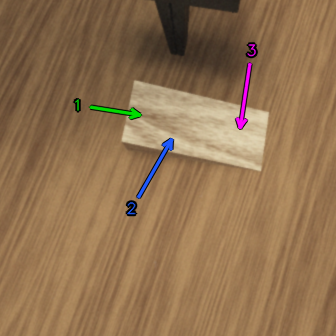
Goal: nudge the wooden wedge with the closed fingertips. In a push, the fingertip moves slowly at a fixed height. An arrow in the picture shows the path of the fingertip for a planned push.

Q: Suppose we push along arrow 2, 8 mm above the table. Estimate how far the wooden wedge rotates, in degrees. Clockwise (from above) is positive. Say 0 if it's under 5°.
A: 0

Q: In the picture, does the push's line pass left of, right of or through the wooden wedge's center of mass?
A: Through it

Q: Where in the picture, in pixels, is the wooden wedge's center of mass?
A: (180, 125)

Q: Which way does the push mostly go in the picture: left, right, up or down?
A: up

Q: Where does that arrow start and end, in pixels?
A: From (138, 196) to (171, 140)
